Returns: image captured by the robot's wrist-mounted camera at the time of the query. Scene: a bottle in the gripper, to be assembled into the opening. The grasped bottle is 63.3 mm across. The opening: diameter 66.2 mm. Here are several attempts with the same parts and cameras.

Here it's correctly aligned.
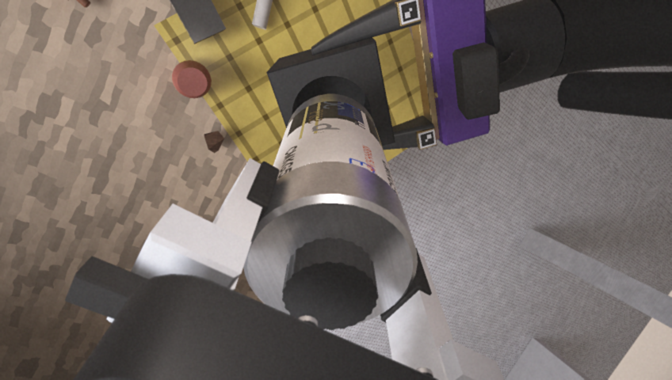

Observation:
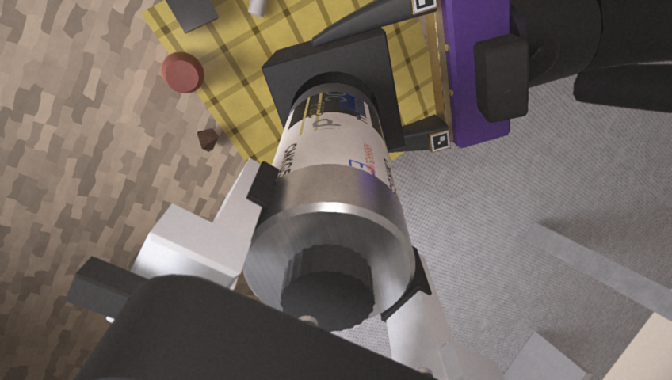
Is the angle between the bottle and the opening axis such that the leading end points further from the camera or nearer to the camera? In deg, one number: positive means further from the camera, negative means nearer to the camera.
-2.4
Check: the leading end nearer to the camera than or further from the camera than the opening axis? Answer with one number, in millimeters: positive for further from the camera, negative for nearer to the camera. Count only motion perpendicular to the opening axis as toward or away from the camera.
0.5
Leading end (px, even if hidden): (333, 128)
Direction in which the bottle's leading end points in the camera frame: [0.01, -0.56, 0.83]

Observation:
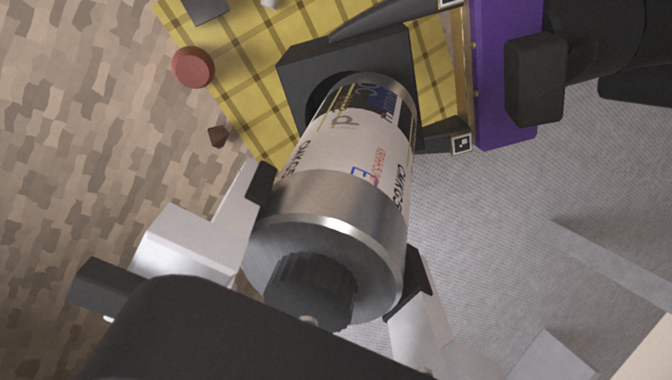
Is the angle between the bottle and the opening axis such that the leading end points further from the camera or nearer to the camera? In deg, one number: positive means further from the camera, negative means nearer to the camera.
-4.7
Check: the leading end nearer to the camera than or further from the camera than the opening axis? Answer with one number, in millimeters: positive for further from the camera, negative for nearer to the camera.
-3.1
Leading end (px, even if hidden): (368, 118)
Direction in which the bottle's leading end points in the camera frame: [0.22, -0.61, 0.76]

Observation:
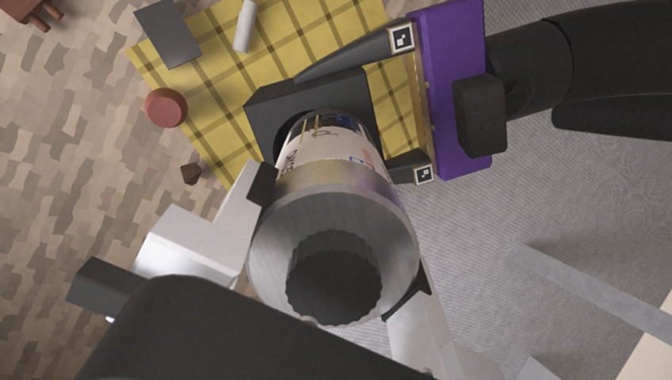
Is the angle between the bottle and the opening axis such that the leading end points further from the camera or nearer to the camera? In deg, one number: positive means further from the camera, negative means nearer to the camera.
3.0
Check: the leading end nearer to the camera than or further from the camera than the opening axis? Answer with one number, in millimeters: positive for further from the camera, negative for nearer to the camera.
-3.8
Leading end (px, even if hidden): (328, 152)
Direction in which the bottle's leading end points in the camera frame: [-0.03, -0.41, 0.91]

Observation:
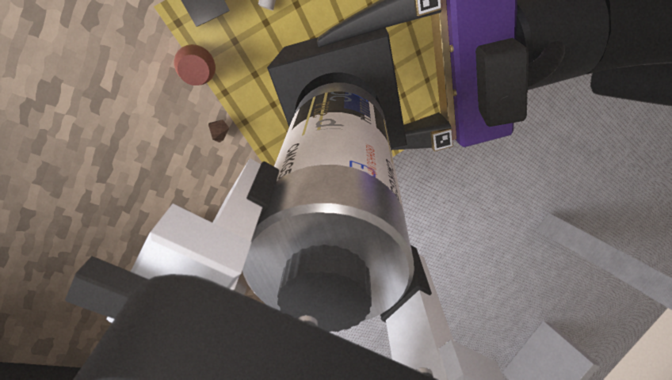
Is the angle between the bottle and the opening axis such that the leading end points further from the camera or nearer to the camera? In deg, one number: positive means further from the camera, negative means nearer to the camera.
0.0
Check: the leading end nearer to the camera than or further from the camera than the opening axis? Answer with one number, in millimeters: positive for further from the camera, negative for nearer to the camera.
-3.0
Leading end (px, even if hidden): (339, 127)
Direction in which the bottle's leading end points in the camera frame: [0.04, -0.56, 0.83]

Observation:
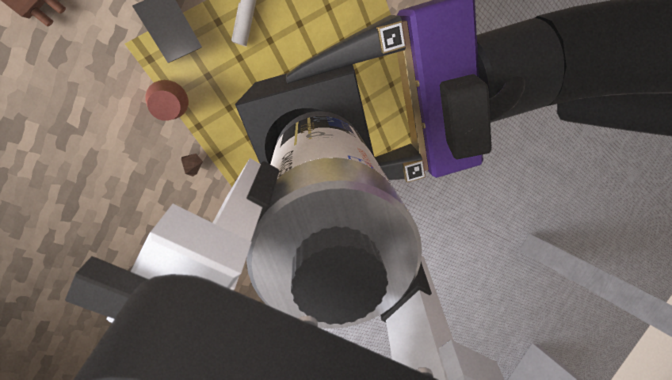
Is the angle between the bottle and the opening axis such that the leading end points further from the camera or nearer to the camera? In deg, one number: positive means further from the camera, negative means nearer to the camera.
7.3
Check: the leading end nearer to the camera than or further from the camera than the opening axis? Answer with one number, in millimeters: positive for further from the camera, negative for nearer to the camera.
-3.9
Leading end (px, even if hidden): (319, 155)
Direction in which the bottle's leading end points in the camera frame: [-0.09, -0.39, 0.92]

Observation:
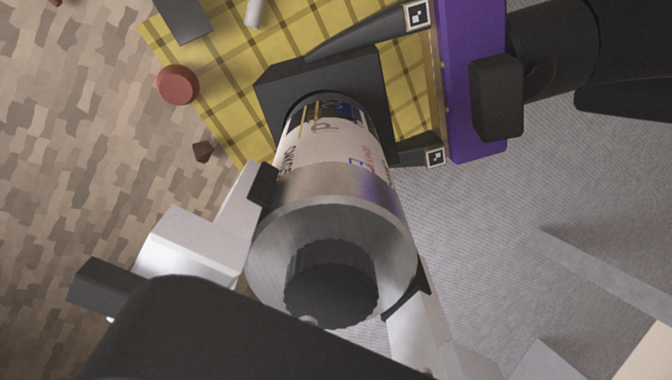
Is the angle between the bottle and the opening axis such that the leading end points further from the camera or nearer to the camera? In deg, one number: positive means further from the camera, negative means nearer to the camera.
0.7
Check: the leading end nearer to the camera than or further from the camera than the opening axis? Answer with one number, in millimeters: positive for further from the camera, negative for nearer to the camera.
-2.4
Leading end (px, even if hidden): (329, 137)
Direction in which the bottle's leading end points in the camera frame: [-0.02, -0.50, 0.86]

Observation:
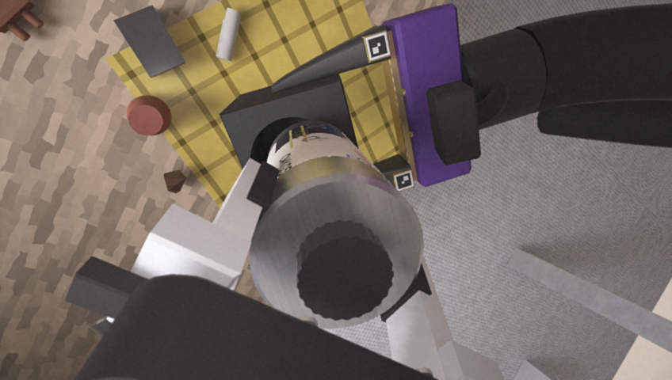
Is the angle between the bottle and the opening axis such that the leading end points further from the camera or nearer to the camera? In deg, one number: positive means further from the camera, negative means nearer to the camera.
7.4
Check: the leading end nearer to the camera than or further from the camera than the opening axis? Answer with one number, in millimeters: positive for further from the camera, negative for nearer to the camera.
-1.8
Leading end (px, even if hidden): (312, 164)
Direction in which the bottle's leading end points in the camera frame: [-0.14, -0.33, 0.93]
